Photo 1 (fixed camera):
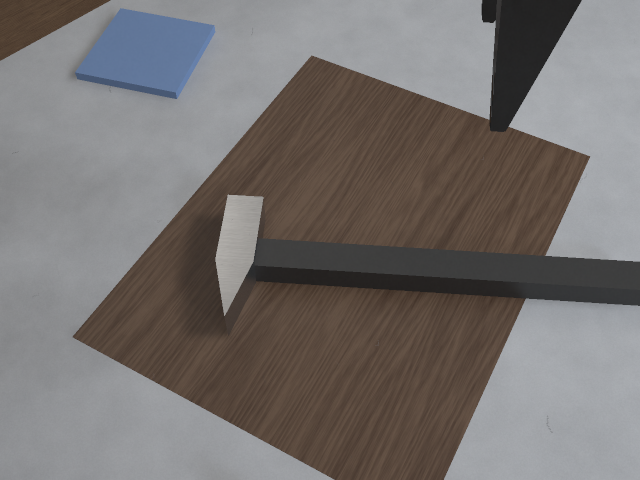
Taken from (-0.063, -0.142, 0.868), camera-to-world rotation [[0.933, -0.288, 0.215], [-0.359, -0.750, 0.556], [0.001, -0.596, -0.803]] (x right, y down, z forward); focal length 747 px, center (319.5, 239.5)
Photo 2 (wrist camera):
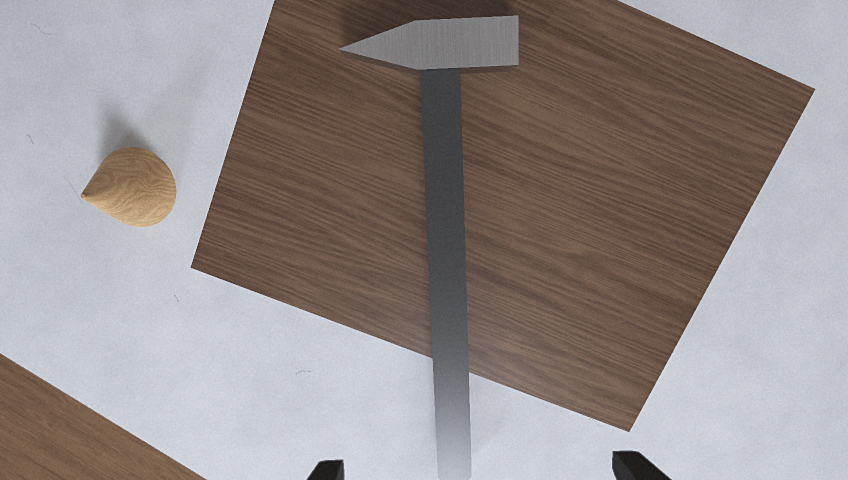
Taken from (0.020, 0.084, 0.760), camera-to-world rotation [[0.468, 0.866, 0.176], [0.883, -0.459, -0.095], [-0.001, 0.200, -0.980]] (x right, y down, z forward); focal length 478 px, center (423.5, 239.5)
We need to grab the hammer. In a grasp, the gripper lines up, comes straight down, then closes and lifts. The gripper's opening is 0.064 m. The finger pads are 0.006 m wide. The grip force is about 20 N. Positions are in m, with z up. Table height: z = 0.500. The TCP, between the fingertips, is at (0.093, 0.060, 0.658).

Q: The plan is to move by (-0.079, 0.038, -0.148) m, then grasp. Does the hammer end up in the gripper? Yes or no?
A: Yes

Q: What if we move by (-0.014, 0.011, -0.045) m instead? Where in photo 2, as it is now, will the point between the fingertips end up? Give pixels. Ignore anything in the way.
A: (472, 325)

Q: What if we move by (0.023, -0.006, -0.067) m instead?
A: (471, 401)
